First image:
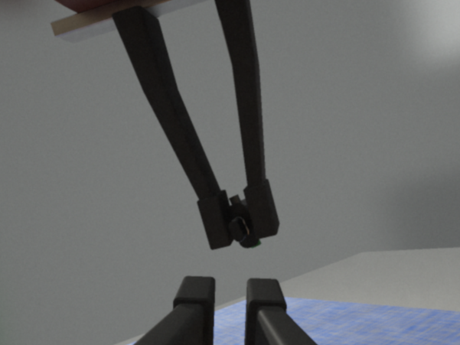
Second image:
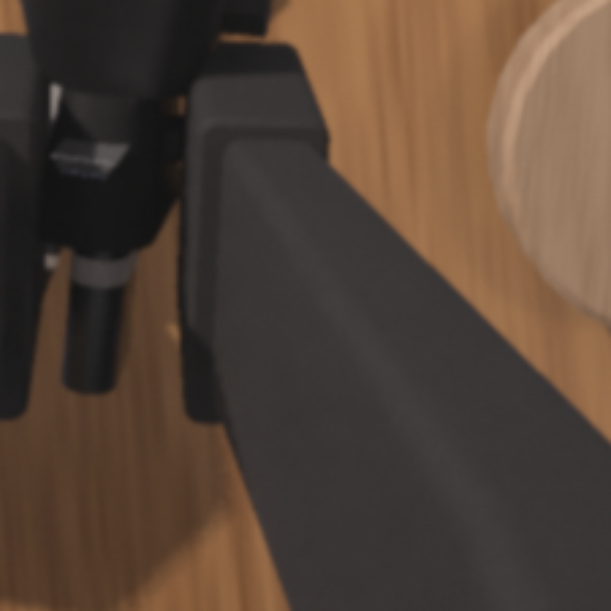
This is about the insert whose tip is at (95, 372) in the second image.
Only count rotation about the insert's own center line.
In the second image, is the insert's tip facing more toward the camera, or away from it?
Away
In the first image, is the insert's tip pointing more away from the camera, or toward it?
Toward
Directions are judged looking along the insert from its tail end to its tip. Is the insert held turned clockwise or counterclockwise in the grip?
Clockwise
